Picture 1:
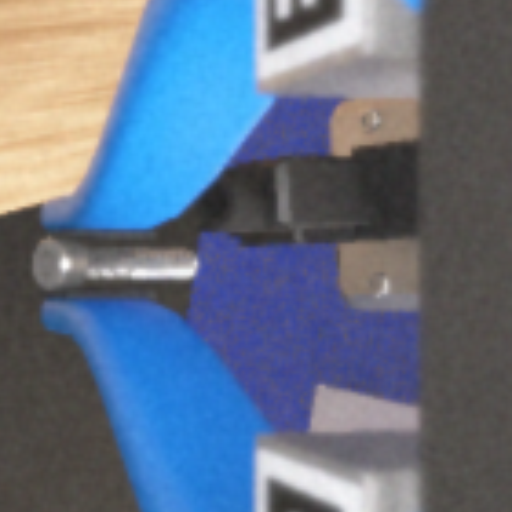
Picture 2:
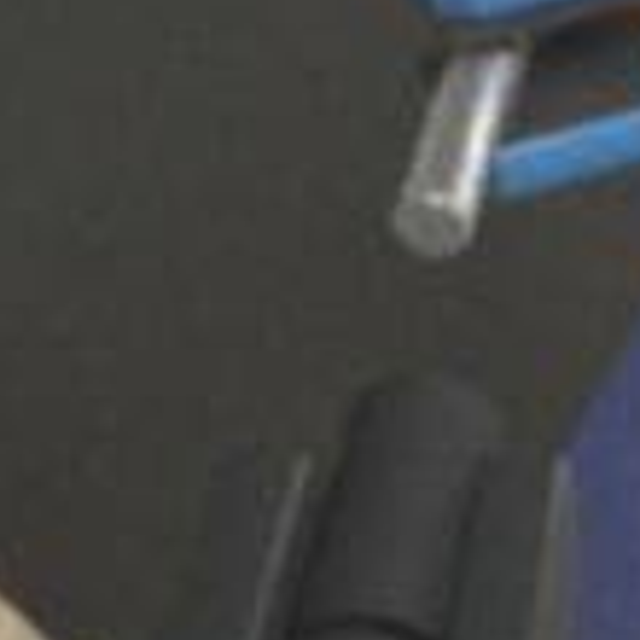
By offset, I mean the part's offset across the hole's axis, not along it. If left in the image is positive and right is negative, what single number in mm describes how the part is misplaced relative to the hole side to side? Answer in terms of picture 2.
+3.0 mm

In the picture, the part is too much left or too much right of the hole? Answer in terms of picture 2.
Too much left

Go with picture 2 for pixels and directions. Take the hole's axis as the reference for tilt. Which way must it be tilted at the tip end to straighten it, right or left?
right

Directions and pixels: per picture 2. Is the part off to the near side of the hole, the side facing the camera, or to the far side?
near

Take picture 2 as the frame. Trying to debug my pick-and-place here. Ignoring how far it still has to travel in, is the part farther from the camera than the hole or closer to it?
Closer
